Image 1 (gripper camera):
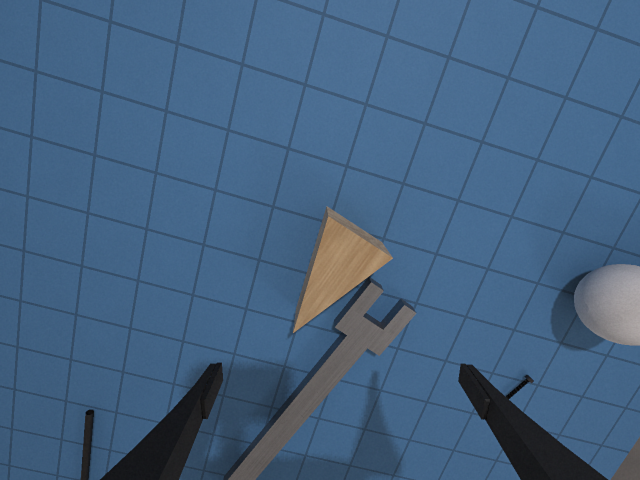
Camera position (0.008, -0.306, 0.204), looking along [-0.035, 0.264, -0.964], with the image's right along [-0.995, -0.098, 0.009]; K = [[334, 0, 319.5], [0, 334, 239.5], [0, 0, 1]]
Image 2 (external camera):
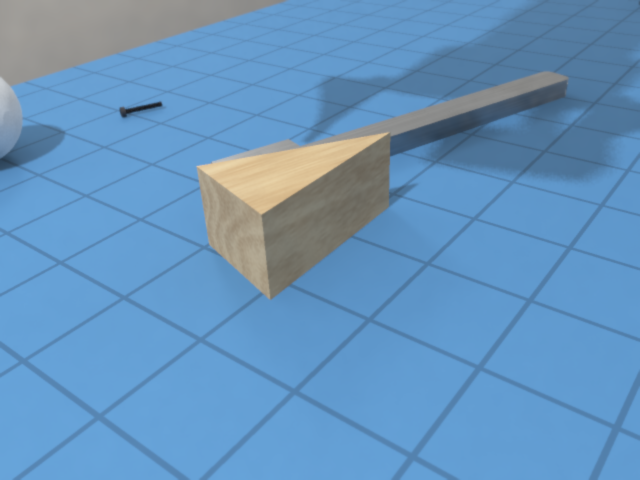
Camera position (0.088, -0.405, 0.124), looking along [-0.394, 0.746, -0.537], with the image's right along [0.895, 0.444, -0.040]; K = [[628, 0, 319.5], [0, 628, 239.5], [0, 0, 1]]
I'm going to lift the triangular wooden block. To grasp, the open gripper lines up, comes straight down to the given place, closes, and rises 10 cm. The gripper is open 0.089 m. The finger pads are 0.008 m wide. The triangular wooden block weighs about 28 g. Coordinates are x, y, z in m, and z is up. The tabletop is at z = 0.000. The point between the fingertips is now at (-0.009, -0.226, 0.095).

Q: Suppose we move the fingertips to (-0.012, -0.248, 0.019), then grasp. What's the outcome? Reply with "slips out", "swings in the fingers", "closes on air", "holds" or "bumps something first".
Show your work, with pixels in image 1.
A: Open fingertips: (263, 254) and (417, 255)
Their height above the table: 0.019 m
Way in: clear.
The fingers overlap it by 0.013 m from their tips.
Width at the pads: 0.043 m
Once gripped, the pads press on it about 5° from head-on.
Weight: about 28 g
Center of mass: (335, 261), 0.011 m horizontally from the middle of where it's gripped
The pads can hold that.
Answer: holds
